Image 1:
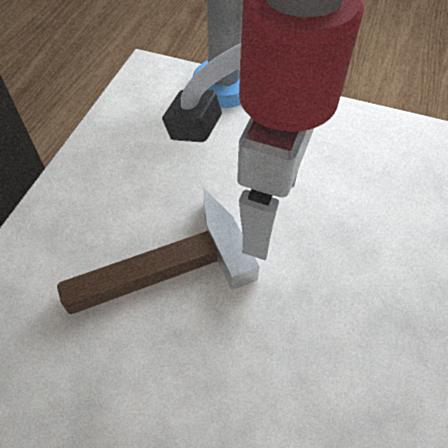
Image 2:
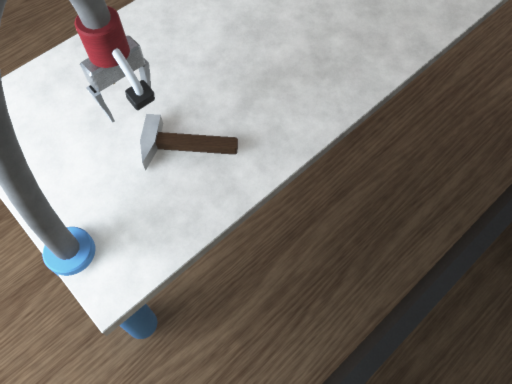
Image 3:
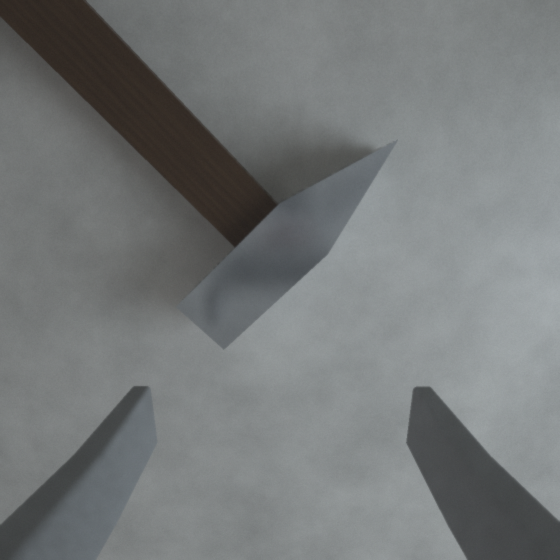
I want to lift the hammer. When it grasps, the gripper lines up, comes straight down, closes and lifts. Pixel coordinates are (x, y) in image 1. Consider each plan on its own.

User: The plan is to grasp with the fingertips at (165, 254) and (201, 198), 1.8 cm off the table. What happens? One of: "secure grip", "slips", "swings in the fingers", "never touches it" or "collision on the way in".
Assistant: collision on the way in

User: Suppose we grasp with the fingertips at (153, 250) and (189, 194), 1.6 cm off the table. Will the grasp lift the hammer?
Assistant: No.

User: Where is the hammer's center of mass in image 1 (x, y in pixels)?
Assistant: (220, 244)
